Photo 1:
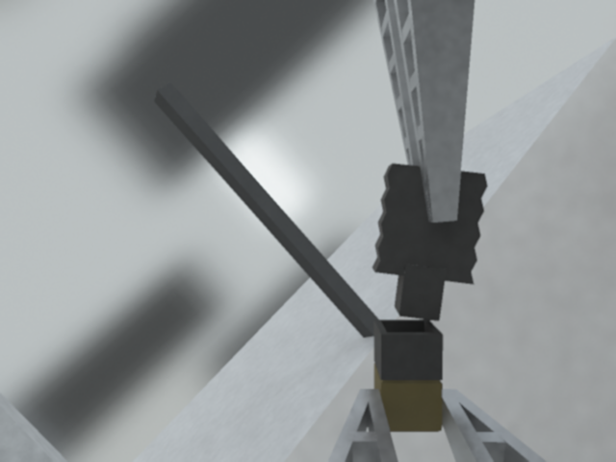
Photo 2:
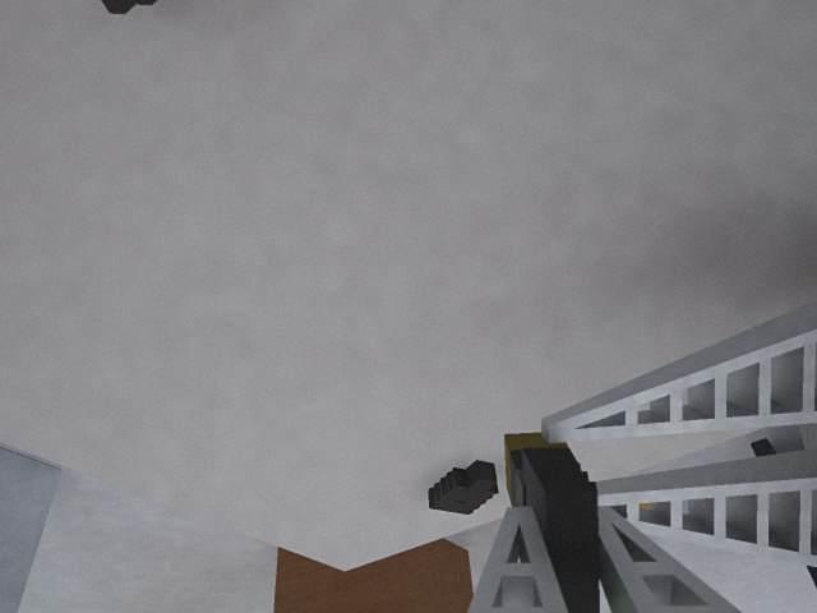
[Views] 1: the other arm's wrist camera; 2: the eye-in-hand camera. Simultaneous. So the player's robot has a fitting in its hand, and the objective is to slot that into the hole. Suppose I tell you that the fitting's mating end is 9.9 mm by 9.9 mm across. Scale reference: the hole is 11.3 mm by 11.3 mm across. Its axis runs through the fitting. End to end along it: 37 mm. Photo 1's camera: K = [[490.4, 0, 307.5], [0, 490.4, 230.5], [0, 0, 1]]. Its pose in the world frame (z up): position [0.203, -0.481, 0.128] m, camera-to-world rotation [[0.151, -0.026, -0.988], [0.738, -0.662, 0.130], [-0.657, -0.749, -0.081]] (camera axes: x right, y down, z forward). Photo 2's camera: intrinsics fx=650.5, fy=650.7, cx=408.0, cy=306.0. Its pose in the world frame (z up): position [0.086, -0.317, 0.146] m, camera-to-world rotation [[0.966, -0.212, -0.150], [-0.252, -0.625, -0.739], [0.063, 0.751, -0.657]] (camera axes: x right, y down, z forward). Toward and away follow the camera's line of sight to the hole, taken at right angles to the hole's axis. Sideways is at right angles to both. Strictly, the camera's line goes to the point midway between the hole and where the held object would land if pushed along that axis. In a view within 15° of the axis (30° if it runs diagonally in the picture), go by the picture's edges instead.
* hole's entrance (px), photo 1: [406, 326]
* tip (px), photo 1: [415, 314]
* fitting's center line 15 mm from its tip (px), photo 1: [423, 256]
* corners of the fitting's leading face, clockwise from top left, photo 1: [395, 308], [430, 312], [438, 321], [399, 316]
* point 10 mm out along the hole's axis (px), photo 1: [406, 287]
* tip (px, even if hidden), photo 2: [538, 490]
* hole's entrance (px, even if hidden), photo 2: [548, 497]
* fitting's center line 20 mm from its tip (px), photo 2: [554, 522]
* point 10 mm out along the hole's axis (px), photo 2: [556, 517]
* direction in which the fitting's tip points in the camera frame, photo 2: [0.04, -0.02, 1.00]
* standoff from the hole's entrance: 2.5 mm
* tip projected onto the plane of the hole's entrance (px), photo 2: [536, 486]
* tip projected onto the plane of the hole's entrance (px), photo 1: [415, 323]

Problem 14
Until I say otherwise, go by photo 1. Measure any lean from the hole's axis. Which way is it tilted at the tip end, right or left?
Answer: left

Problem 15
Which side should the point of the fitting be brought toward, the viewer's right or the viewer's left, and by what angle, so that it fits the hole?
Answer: The viewer's right, 7°

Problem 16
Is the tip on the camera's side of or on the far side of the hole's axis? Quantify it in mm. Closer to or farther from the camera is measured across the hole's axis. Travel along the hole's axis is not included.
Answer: 3.2 mm to the far side

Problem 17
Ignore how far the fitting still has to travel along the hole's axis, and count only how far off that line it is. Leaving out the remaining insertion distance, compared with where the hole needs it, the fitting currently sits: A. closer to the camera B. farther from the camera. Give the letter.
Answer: B

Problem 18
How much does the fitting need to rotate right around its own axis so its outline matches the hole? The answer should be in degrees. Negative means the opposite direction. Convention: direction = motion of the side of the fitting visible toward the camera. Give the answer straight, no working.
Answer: 2

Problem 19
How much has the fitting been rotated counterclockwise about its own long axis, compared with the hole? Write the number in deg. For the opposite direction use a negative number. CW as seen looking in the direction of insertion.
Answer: -2

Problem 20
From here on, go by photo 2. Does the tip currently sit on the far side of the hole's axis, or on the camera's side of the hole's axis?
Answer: camera's side

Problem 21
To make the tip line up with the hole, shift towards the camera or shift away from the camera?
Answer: away
